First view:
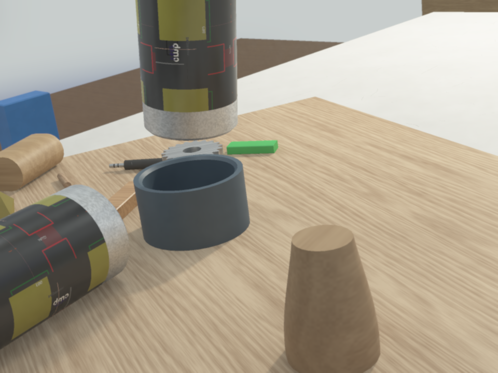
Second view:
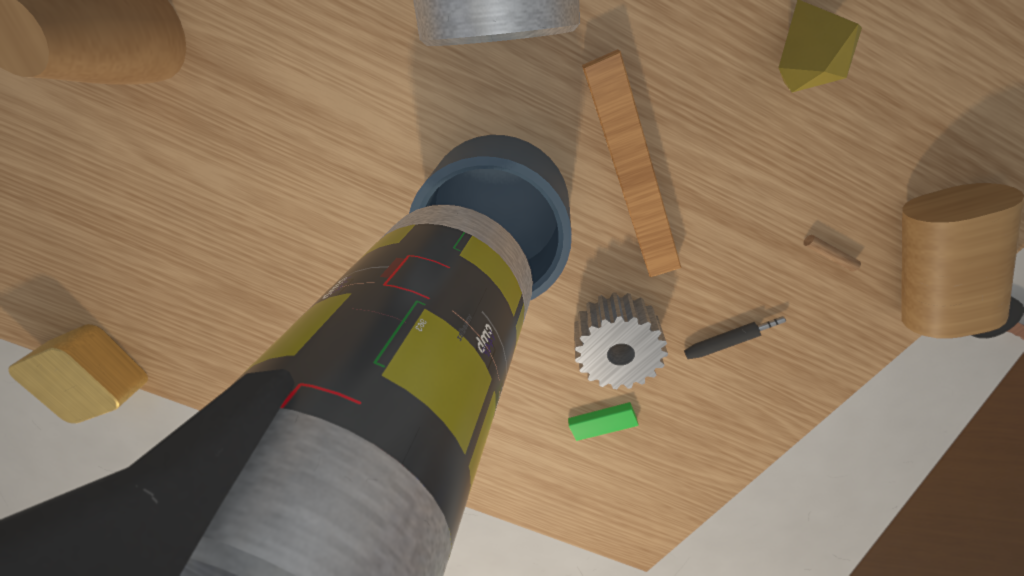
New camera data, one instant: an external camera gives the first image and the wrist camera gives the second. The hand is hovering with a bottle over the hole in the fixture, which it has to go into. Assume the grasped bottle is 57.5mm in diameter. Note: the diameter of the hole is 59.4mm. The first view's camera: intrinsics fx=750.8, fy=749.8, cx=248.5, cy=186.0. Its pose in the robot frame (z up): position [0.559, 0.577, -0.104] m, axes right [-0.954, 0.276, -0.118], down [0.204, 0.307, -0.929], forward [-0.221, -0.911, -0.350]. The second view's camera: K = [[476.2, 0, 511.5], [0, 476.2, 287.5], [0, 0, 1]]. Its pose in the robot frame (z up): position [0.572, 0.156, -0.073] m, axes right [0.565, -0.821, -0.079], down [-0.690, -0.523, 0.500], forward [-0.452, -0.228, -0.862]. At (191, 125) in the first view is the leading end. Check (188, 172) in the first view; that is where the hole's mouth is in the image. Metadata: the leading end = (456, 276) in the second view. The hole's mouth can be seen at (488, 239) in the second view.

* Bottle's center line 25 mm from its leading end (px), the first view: (189, 86)
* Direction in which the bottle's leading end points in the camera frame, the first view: [0.01, 0.91, 0.41]
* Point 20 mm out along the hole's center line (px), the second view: (482, 260)
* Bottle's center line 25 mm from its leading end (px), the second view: (434, 313)
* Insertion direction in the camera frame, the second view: [0.08, -0.50, 0.86]
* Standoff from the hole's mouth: 32 mm
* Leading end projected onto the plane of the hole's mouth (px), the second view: (469, 241)
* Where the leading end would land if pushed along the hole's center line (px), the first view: (198, 173)
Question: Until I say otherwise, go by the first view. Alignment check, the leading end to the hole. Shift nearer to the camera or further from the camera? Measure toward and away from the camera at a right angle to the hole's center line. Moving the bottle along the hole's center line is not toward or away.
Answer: Further
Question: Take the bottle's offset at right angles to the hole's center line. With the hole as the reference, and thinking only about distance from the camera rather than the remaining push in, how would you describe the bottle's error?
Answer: Closer to the camera than the target
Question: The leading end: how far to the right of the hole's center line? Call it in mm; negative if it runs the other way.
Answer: 6
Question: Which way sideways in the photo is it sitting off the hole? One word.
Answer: right
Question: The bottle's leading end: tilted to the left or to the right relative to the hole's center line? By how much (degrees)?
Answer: Left, 6°
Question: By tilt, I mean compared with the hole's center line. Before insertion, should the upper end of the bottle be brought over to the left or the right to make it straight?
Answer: left
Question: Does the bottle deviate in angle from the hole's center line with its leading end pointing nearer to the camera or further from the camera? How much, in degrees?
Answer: Further, 4°
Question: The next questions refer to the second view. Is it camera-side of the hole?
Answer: No.
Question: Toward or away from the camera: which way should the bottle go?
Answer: Toward the camera
